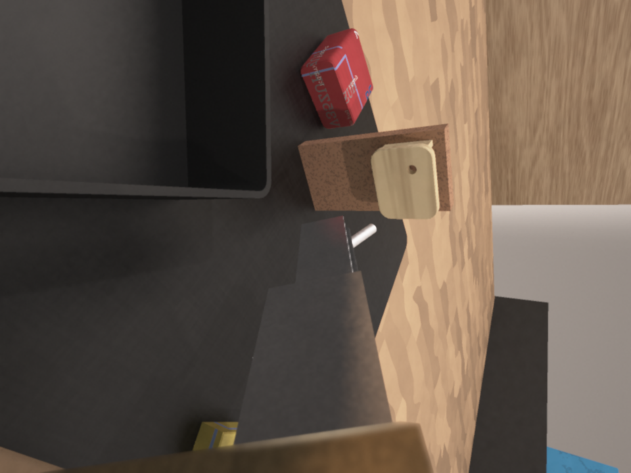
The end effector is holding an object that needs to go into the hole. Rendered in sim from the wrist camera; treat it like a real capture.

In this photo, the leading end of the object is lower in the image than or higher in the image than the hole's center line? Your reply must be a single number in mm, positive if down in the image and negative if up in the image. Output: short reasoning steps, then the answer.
Tip at [372, 228], hole at [411, 169]
Gap along the axis ≈ 41.3 mm
Pushed straight in, it lands at [400, 189]
Its miss has a component of 21.6 px down in the image
Scale that way ≈ 1.79 px/mm
Offset = 21.6 / 1.79 = 12.1 mm
Answer: 12.1
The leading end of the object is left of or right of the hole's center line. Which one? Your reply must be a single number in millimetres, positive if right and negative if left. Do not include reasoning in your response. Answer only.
-3.9
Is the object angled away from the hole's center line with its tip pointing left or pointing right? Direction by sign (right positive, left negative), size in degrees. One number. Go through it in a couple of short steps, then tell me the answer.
Tip at [372, 228]
10 mm back along its center line: [357, 238]
If it were straight, that would be at [363, 239]
The difference has a component of 6.5 px left
At about 2.29 px/mm, that's 6.5 / 2.29 = 2.8 mm
Its back end leans asin(2.8 / 10) = 16° that way, so its tip points right
Answer: 16
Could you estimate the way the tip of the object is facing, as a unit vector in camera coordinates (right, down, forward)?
[0.71, -0.45, 0.55]
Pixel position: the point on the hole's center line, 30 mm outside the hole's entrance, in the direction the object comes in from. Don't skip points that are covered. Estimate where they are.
[392, 195]
